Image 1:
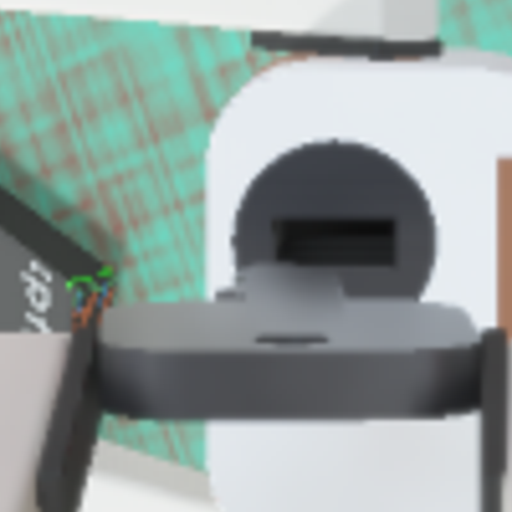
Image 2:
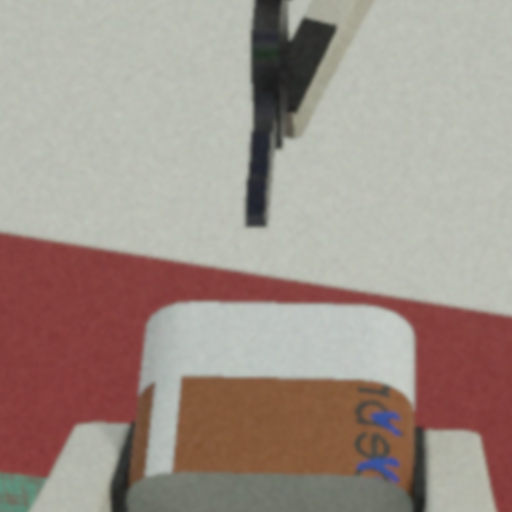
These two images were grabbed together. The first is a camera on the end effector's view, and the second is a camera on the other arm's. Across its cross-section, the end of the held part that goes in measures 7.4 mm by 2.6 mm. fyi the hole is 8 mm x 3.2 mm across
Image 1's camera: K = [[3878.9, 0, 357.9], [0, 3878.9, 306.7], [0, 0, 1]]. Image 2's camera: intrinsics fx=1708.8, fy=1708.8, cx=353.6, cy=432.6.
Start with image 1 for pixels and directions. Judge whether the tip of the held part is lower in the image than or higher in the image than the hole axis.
lower
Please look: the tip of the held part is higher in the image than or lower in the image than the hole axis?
lower
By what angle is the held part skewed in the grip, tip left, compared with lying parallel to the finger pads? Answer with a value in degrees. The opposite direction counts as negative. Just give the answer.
+5
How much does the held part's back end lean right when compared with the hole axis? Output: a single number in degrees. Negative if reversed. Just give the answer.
+4
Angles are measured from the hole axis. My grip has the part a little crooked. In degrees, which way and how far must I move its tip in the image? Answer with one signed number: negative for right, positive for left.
-4°
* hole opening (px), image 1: [334, 242]
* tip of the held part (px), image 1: [272, 286]
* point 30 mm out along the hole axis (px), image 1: [321, 297]
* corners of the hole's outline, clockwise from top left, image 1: [272, 217], [396, 217], [396, 267], [272, 267]
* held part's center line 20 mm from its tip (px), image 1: [282, 330]
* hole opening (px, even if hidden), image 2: [240, 345]
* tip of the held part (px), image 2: [255, 221]
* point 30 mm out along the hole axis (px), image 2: [255, 159]
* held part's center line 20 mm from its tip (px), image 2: [265, 112]
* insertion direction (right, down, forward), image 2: [-0.03, 0.83, -0.55]
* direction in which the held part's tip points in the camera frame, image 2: [-0.03, 0.79, -0.61]
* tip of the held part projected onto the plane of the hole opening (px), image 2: [247, 328]
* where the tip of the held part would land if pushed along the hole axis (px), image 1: [283, 256]
